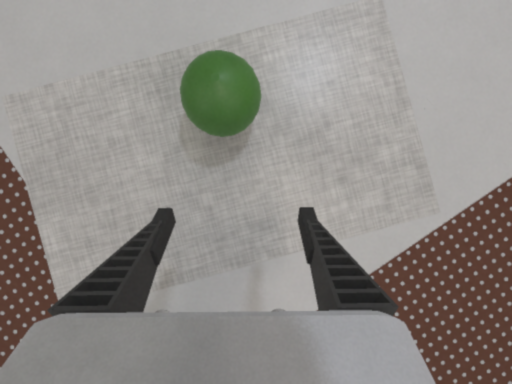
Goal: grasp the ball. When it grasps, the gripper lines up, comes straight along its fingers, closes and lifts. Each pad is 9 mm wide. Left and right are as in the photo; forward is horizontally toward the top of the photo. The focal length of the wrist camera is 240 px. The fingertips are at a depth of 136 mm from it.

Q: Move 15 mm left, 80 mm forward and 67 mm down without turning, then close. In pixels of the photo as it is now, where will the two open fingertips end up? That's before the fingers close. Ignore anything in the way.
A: (183, 112) and (266, 112)

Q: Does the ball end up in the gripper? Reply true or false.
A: true
